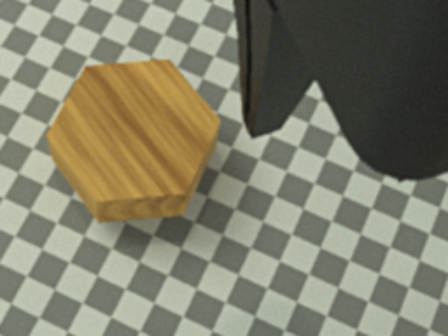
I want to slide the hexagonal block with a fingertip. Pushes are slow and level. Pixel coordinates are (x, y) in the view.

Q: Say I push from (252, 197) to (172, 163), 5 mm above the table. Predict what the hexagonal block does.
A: It slides along with almost no turn.
